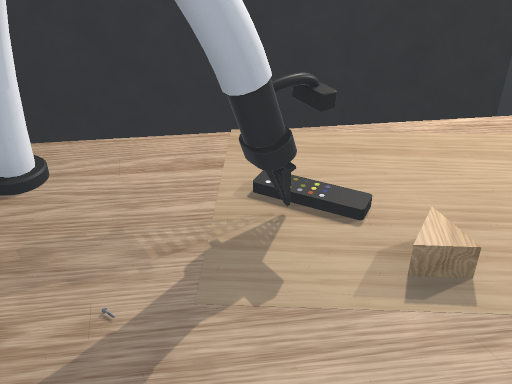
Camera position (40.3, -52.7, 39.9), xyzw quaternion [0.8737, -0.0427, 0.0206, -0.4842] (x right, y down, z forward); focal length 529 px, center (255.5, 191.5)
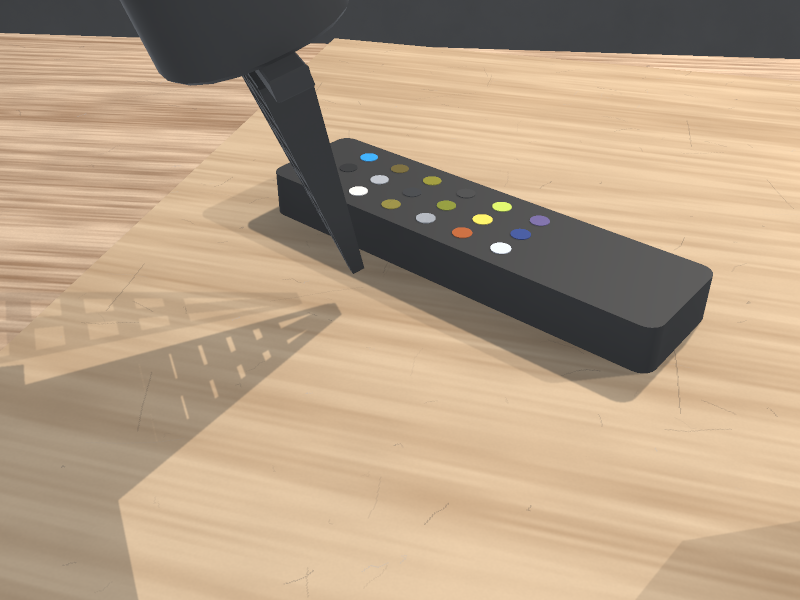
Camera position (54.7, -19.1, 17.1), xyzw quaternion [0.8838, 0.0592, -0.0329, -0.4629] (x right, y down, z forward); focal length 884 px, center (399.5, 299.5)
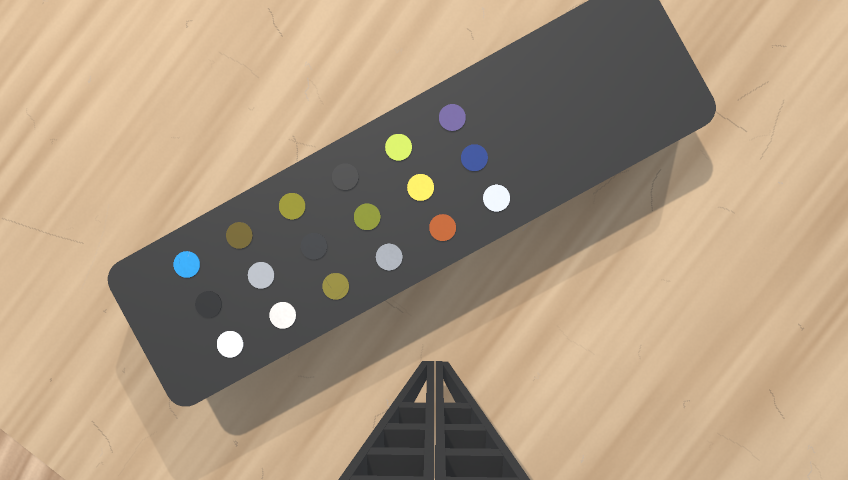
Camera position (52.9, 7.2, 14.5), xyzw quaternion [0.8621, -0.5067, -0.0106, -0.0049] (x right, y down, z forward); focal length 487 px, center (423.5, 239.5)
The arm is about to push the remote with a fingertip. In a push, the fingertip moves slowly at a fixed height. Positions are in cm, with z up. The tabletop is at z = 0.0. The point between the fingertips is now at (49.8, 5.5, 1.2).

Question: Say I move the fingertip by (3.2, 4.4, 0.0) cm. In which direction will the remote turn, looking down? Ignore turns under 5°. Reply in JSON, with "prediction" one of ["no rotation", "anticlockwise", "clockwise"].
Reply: {"prediction": "clockwise"}
